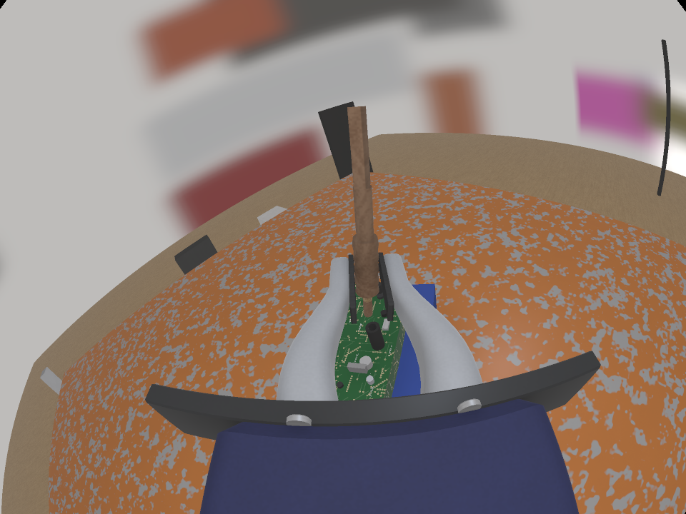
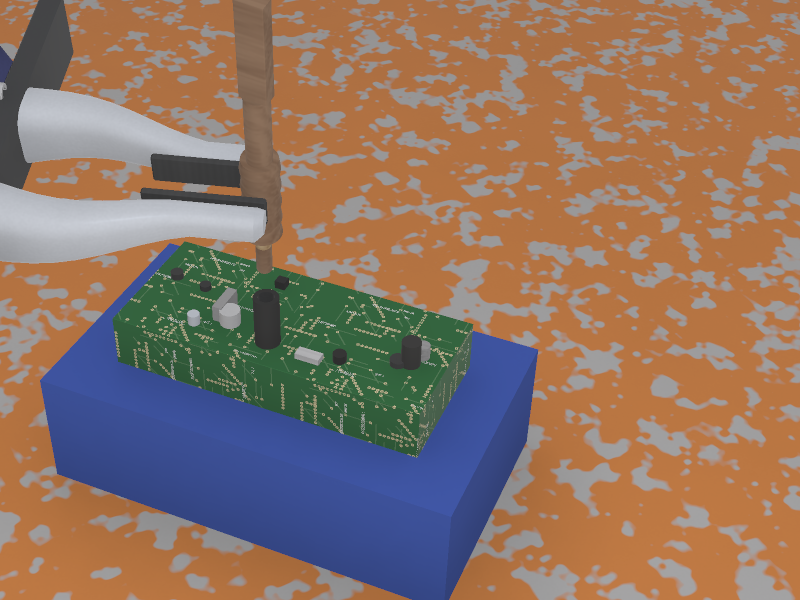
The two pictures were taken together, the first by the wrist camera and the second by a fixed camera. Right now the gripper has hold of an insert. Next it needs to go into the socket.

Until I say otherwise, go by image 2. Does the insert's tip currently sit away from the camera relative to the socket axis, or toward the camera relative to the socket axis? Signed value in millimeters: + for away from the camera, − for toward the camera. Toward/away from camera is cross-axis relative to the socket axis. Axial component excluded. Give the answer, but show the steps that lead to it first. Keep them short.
Image 2: bottom at x=264, y=268, socket at x=266, y=297
Image 1: bottom at x=368, y=314, socket at x=372, y=327
Let g be the gap along the axis, d the offset away from image 2's camera, and s the offset to the right in image 2
s ≈ 0.0 mm
In image 2 it looks 7.7 mm out along the axis: 0.78 g + 0.63 d = 7.7
In image 1 it looks 0.0 mm across the axis (right is positive): -1.0 d - 0.02 s = 0.0
Solving: g = 9.9 mm, d = 0.0 mm
So: 0.0
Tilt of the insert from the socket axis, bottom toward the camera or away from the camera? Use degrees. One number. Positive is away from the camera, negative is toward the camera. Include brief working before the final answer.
If it were straight, the insert would be seen about 53° from end-on
It's seen about 41° from end-on
Its back end leans 53 - 41 = 12° toward the camera, so its bottom points away from the camera
So: +12
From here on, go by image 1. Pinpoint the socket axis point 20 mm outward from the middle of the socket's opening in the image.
x=362, y=299
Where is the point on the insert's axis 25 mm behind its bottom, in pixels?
x=366, y=270
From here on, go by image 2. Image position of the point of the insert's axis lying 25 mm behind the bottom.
x=261, y=203
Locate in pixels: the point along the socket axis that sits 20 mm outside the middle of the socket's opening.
x=263, y=237
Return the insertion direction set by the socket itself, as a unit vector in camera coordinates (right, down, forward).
[-0.03, 0.78, 0.63]
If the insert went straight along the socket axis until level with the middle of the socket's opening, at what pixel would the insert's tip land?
x=265, y=297
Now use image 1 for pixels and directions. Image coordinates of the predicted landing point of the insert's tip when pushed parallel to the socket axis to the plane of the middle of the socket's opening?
x=372, y=327
